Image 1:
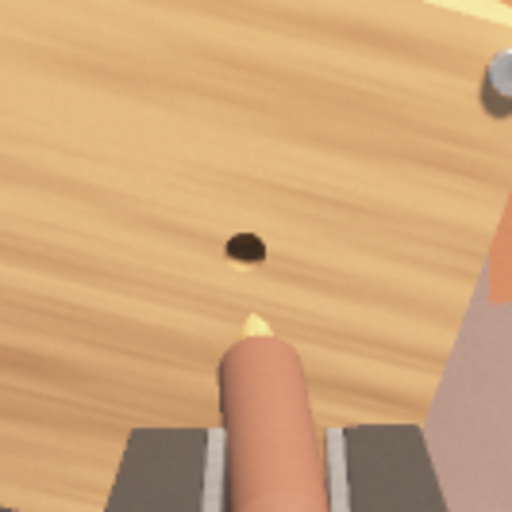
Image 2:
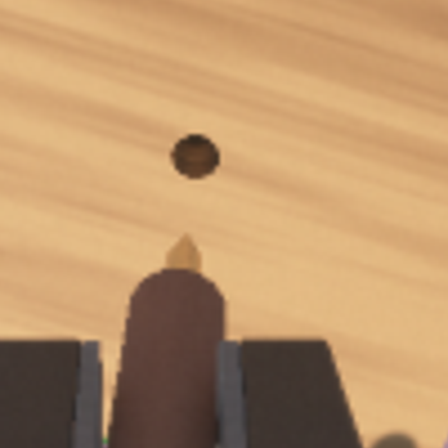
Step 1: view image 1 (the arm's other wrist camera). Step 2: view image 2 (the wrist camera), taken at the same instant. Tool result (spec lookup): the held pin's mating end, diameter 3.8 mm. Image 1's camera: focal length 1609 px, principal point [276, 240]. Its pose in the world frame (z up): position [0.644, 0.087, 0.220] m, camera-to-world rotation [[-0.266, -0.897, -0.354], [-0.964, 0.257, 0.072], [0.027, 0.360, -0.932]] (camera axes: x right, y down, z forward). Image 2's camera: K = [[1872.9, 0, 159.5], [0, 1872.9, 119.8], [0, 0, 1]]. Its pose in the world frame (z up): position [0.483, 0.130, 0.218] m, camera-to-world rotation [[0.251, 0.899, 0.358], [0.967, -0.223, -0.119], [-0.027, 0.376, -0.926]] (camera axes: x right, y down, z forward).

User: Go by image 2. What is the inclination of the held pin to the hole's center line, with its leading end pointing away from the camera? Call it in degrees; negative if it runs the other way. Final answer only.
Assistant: -1
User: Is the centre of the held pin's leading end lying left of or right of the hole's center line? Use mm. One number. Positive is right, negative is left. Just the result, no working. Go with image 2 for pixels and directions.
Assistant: -0.7
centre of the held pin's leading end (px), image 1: [252, 315]
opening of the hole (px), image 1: [245, 252]
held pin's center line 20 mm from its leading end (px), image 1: [262, 385]
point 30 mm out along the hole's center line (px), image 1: [247, 344]
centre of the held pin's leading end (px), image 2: [186, 236]
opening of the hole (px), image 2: [195, 157]
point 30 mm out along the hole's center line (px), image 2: [192, 272]
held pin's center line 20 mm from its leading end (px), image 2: [175, 327]
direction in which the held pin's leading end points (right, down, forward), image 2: [0.06, -0.39, 0.92]
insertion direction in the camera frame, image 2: [0.03, -0.38, 0.93]
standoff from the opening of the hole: 21.5 mm
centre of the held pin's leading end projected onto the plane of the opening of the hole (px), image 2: [189, 156]
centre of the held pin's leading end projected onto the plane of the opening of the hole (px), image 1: [250, 252]
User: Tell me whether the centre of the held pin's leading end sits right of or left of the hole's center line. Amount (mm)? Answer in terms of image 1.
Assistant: 0.7 mm right
